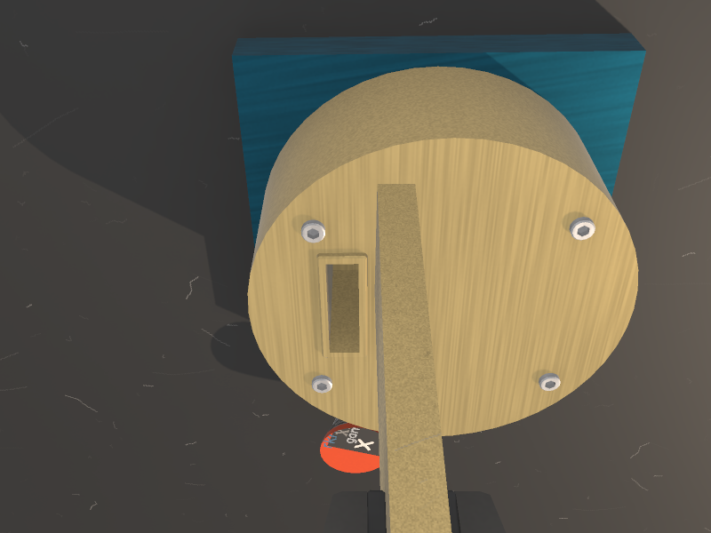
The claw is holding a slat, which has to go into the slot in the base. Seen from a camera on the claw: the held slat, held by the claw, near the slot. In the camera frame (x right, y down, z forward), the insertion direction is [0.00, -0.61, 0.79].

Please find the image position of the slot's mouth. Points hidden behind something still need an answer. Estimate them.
(343, 310)
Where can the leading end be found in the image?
(393, 240)
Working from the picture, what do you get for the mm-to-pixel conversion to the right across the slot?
4.4
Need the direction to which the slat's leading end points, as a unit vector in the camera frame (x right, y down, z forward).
[0.00, -0.67, 0.75]
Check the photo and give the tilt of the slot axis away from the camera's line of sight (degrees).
41°
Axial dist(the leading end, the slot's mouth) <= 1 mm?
no
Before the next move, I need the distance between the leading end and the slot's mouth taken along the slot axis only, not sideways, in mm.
13.7 mm
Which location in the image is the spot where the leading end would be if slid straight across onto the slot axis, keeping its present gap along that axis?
(342, 353)
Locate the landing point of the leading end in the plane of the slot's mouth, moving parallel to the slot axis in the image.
(390, 200)
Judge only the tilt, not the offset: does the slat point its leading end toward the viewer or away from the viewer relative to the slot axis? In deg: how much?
toward, 4°
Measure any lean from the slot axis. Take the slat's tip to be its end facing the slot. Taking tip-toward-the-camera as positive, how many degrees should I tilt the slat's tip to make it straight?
-4 degrees
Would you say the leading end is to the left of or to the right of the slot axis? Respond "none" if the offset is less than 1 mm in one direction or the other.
right
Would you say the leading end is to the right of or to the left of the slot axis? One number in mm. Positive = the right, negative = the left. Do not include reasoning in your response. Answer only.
10.5
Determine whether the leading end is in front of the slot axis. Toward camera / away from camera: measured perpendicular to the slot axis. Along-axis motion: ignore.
yes
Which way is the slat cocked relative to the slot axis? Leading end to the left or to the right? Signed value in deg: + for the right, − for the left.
0
